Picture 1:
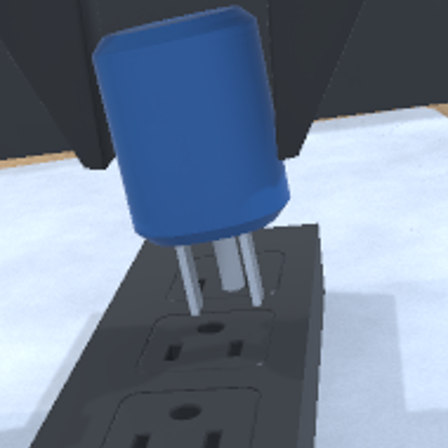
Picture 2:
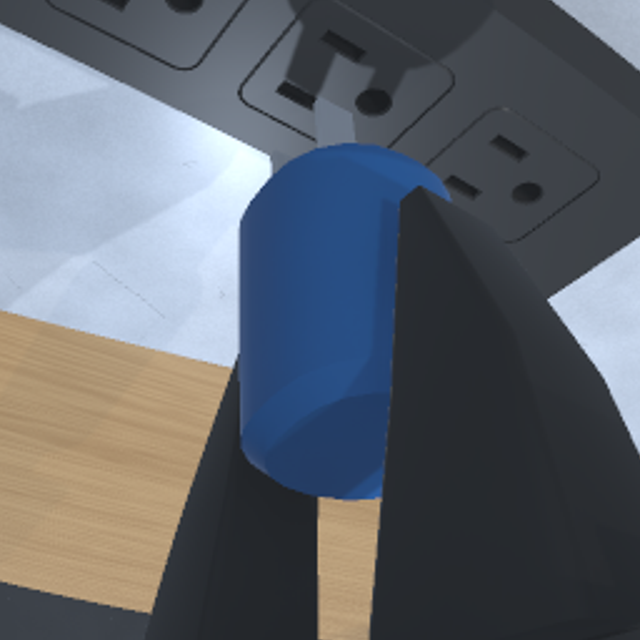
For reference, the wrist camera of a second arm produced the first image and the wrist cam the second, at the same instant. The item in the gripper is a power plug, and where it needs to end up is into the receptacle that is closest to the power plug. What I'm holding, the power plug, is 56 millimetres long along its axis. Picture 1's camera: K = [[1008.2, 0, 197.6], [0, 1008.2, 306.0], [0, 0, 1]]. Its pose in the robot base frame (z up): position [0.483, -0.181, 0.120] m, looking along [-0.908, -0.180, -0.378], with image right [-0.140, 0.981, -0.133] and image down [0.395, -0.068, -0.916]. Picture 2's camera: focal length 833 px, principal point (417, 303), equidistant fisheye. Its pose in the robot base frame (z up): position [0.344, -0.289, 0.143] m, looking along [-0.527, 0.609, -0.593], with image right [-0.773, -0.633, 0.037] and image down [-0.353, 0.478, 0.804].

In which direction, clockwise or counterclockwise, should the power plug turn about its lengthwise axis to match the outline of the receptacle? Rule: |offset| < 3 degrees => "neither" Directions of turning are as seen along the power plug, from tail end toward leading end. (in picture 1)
neither
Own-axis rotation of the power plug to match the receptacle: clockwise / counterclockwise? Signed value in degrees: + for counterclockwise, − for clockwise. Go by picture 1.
0.0
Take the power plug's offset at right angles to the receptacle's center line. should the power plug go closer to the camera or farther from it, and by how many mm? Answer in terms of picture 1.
closer to the camera, 1 mm
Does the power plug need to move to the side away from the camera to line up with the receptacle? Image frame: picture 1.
No
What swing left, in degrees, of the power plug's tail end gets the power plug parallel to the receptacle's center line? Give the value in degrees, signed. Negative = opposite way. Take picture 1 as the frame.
-4.6
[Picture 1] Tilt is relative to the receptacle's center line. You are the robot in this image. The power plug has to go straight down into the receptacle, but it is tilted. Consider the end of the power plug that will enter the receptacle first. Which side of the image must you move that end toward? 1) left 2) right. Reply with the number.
1
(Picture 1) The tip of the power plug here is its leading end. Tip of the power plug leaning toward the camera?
Yes
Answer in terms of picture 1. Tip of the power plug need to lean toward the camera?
No
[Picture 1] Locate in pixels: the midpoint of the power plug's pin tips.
(231, 297)
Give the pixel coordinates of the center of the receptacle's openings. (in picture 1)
(207, 339)
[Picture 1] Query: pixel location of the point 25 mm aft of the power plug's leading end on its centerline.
(205, 181)
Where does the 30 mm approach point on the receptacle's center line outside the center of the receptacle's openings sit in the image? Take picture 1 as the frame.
(187, 202)
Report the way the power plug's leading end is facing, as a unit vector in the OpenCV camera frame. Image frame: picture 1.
[0.21, 0.93, 0.31]
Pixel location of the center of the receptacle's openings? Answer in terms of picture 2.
(345, 86)
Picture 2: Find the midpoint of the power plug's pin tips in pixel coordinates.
(336, 145)
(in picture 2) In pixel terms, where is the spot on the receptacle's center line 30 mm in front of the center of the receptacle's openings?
(340, 220)
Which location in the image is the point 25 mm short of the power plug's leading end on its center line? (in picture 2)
(348, 258)
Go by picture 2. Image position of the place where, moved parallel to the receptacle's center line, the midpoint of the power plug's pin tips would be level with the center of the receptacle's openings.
(337, 114)
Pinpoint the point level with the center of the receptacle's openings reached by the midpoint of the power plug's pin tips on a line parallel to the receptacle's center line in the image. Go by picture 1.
(235, 332)
